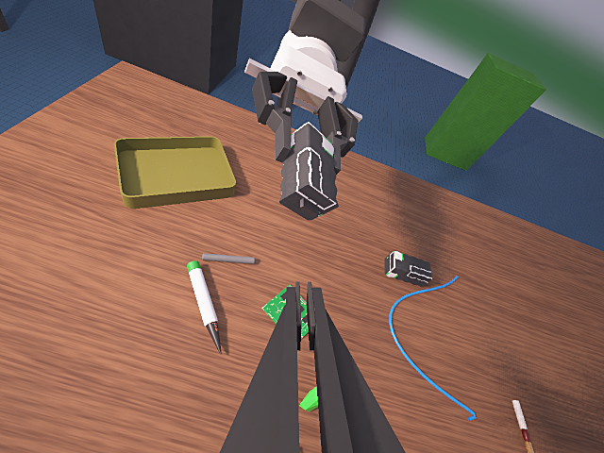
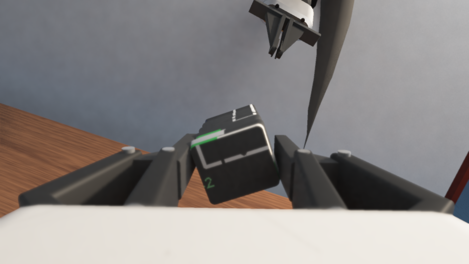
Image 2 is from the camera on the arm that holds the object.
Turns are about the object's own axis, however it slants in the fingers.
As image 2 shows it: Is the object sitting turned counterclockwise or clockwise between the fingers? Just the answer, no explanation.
counterclockwise
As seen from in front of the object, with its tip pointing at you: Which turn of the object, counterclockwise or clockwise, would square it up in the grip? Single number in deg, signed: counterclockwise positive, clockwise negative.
+19
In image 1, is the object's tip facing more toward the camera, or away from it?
toward
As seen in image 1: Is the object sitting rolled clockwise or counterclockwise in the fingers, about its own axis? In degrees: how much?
clockwise, 19°
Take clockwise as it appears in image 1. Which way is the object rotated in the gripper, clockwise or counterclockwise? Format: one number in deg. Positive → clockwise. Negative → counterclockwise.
+19
